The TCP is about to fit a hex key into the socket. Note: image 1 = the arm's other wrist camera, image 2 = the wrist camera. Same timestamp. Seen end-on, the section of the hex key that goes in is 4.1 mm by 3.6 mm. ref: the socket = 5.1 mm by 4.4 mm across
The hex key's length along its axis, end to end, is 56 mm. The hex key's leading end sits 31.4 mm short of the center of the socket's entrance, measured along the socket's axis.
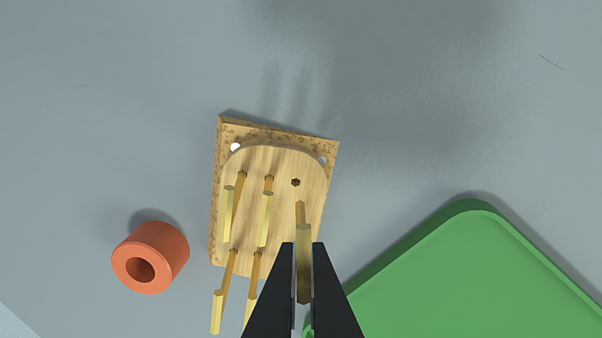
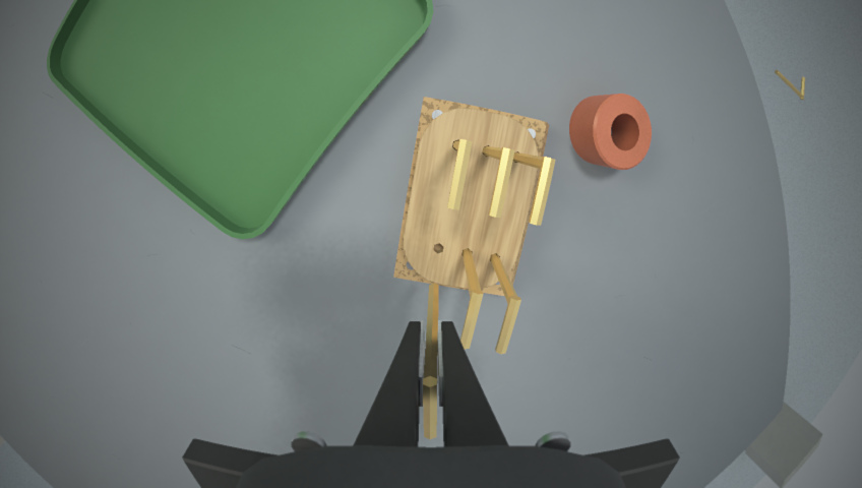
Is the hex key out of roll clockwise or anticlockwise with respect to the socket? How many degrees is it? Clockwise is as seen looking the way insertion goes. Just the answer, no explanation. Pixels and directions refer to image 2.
anticlockwise, 10°
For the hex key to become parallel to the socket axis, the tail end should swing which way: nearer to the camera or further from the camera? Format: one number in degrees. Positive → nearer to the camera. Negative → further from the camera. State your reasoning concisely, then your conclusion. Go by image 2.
If it were straight, the hex key would be seen about 22° from end-on
It's seen about 28° from end-on
Its tail end leans 28 - 22 = 6° further from the camera, so its leading end points nearer to the camera
Answer: +6
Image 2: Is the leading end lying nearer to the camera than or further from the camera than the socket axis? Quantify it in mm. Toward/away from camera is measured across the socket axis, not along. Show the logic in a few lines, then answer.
Image 2: leading end at (433, 287), socket at (438, 248)
Image 1: leading end at (299, 204), socket at (295, 182)
Let g be the gap along the axis, d the offset away from image 2's camera, and s the offset to the right in image 2
s ≈ -1.2 mm
In image 2 it looks 14.6 mm out along the axis: 0.28 g + 0.96 d + 0.01 s = 14.6
In image 1 it looks 8.9 mm out along the axis: 0.45 g - 0.89 d - 0.04 s = 8.9
Solving: g = 31.6 mm, d = 6.0 mm
Answer: further, 6.0 mm
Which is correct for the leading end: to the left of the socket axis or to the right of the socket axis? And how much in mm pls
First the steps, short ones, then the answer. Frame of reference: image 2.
Leading end at (433, 287), socket at (438, 248)
Gap along the axis ≈ 31.4 mm
Pushed straight in, it lands at (435, 261)
Its miss has a component of 2.6 px to the left
Scale that way ≈ 2.22 px/mm
Offset = 2.6 / 2.22 = 1.2 mm
Answer: left, 1.2 mm
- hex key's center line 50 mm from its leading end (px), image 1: (303, 282)
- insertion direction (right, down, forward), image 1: [-0.03, -0.42, 0.91]
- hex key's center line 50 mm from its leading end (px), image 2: (430, 377)
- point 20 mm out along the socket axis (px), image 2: (438, 262)
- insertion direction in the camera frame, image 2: [0.03, -0.27, 0.96]
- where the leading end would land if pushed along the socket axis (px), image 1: (298, 171)
